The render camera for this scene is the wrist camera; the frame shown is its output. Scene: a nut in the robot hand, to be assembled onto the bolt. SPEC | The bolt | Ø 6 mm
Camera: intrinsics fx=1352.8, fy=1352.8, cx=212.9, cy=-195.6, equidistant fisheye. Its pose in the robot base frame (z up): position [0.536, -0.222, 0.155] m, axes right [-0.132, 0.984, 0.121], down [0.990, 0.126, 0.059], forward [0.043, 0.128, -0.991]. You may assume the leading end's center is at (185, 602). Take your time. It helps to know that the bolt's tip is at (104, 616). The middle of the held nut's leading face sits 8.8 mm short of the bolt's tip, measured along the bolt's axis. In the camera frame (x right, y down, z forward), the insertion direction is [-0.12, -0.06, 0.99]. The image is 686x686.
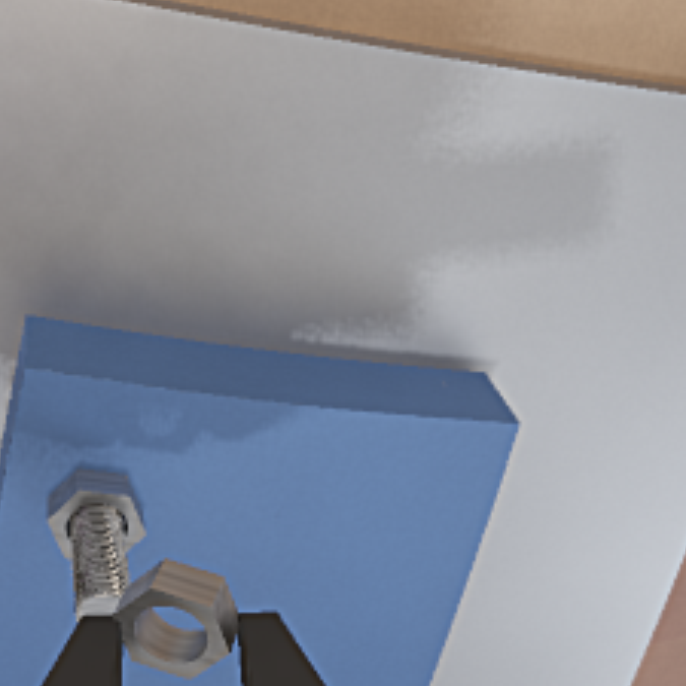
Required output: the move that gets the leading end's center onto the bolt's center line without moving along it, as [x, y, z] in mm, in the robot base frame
[8.9, -6.1, 0.0]
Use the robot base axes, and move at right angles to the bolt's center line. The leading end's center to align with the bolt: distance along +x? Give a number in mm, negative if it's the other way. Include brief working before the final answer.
Move right ≈ -7.8 mm, along [-0.21, 0.98, 0.00]
Move farther from the camera ≈ 7.4 mm, along [0.98, 0.21, 0.00]
x: -7.8 × -0.21 + 7.4 × 0.98 = 8.9 mm
Answer: 8.9
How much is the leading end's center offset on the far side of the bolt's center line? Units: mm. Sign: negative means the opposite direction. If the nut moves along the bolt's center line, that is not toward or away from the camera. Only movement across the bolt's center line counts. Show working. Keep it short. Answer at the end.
Leading end at (185, 602), bolt at (104, 616)
Gap along the axis ≈ 8.8 mm
Pushed straight on, it lands at (176, 551)
Its miss has a component of 57.4 px closer to the camera
Scale that way ≈ 7.75 px/mm
Offset = 57.4 / 7.75 = 7.4 mm
Answer: -7.4
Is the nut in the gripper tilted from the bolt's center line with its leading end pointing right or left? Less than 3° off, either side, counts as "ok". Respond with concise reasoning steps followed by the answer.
Leading end at (185, 602)
10 mm back along its center line: (155, 668)
If it were straight, that would be at (197, 668)
The difference has a component of 42.0 px left
At about 11.68 px/mm, that's 42.0 / 11.68 = 3.6 mm
Its back end leans asin(3.6 / 10) = 21° that way, so its leading end points right
Answer: right
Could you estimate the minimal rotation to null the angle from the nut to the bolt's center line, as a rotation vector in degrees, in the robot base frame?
[-21, -4, 0]
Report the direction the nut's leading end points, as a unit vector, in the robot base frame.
[-0.07, 0.35, -0.93]
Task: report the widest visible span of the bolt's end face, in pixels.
58
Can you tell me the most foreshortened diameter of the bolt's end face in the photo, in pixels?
43
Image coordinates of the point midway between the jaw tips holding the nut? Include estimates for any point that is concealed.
(180, 629)
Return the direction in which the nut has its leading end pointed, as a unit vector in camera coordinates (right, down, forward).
[0.24, -0.08, 0.97]
